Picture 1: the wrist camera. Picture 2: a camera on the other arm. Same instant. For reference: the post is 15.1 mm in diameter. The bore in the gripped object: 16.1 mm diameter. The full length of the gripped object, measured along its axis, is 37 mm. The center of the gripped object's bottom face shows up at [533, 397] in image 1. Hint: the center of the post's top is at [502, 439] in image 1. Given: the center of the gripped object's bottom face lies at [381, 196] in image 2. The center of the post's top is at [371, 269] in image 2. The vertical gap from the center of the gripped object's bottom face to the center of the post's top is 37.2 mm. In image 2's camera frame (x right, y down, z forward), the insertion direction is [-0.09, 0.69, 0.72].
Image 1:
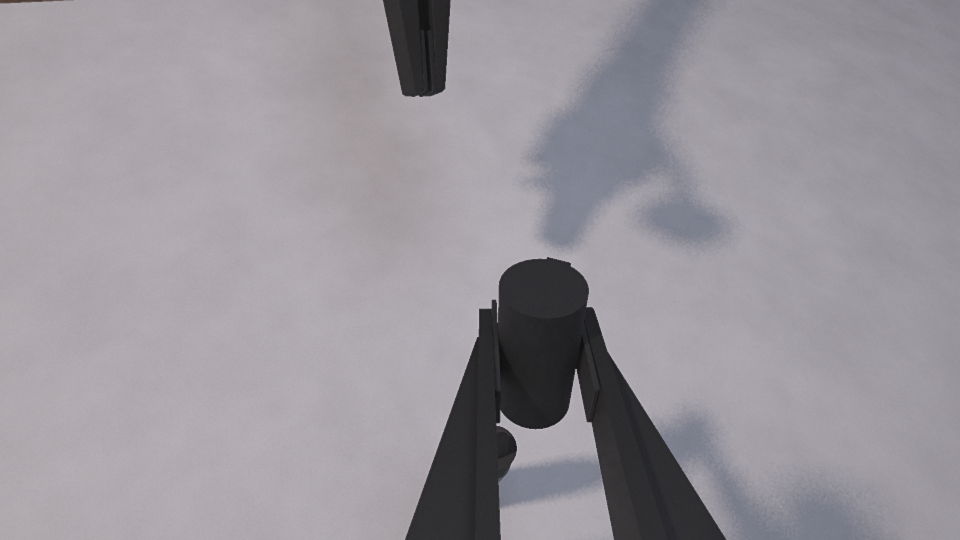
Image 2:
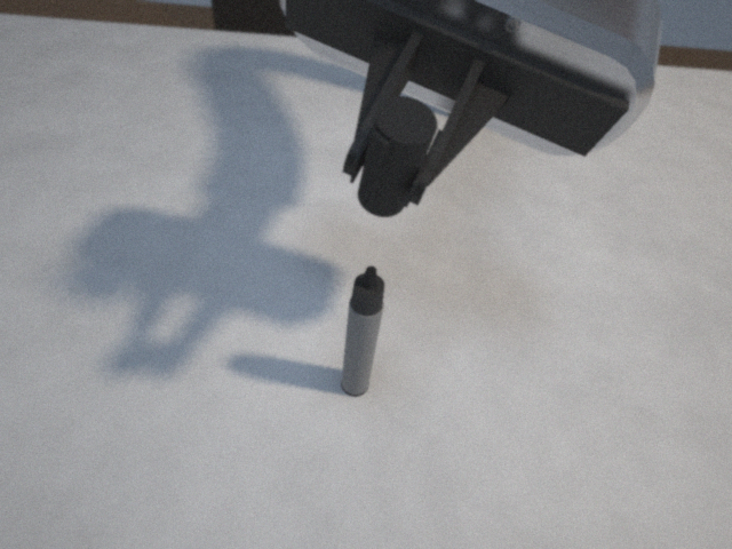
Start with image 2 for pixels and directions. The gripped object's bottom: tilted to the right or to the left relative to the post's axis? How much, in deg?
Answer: left, 6°
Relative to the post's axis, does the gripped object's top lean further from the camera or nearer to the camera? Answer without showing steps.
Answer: nearer
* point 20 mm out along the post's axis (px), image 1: [516, 419]
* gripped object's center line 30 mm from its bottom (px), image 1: [541, 310]
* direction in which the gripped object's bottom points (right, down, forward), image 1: [0.01, 0.77, 0.64]
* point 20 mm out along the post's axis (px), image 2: [376, 233]
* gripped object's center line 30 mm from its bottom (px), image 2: [401, 136]
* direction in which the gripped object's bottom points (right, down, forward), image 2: [-0.15, 0.42, 0.89]
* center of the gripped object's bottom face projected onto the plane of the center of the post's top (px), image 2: [371, 269]
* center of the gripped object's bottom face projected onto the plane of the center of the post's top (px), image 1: [502, 439]
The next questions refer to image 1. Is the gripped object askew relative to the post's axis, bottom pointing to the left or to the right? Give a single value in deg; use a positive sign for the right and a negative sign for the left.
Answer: 10
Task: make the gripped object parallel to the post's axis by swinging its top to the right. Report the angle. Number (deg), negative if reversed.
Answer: 10
